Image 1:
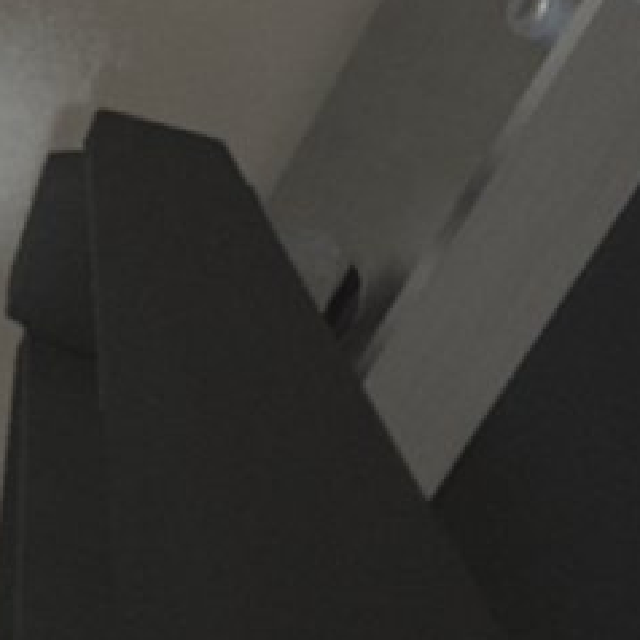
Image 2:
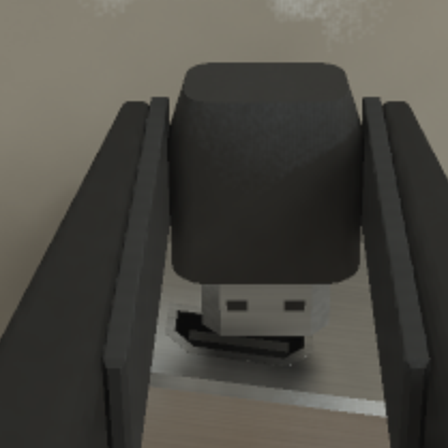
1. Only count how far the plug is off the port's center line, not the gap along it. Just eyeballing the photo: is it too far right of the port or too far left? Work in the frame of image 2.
It's too far right.
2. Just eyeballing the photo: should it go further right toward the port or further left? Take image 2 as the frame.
It should go further left.
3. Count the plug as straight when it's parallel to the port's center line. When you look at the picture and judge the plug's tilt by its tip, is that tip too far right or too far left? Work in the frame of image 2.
The tip is too far right.
